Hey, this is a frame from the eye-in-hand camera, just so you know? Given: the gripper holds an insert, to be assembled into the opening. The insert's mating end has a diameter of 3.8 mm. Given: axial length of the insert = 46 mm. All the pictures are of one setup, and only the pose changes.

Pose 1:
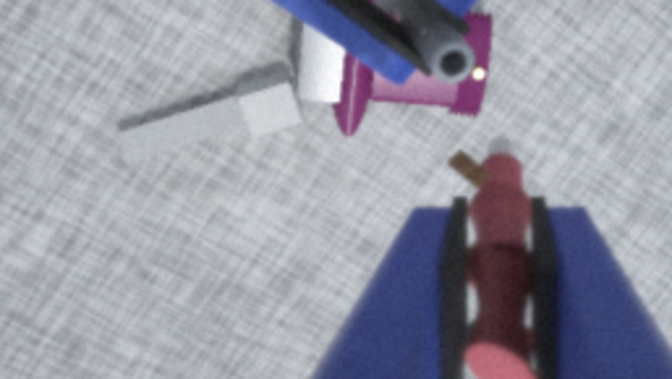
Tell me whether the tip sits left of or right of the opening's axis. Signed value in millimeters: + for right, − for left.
1
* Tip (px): (500, 147)
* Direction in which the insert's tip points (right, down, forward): [0.00, -0.48, 0.88]

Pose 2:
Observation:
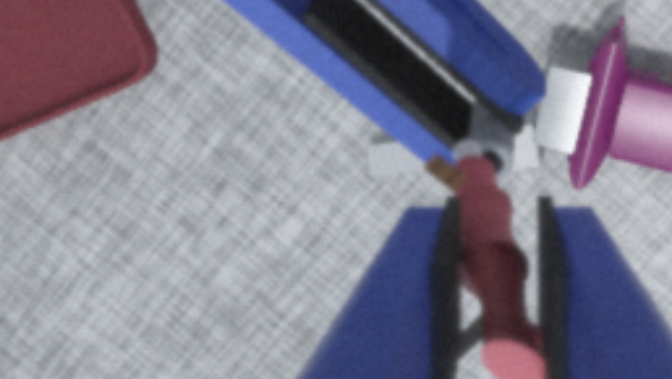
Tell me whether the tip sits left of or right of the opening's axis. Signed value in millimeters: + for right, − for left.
-3
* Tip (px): (467, 151)
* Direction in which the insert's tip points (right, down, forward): [-0.13, -0.46, 0.88]
